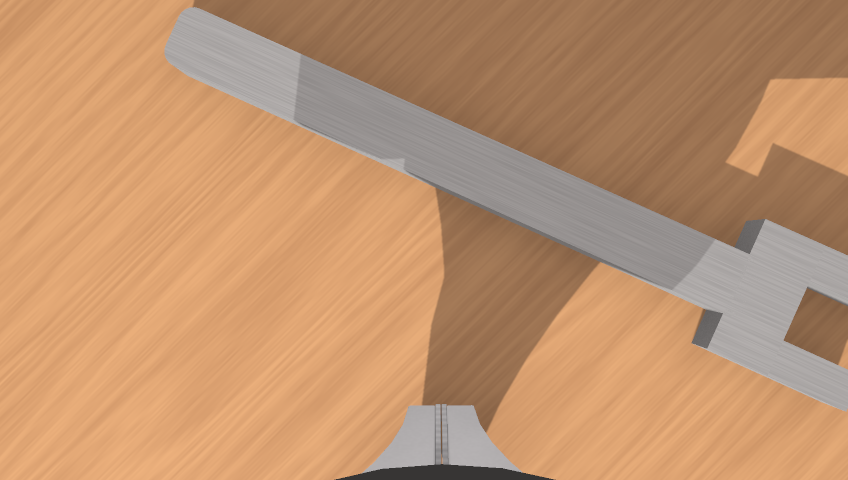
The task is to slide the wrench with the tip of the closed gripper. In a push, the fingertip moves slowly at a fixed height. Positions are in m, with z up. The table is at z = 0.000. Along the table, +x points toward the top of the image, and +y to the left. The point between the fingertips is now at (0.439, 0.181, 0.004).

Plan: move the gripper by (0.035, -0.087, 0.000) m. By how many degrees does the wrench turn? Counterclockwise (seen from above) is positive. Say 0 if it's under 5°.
20

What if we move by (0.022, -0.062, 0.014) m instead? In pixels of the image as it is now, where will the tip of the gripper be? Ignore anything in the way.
(757, 349)
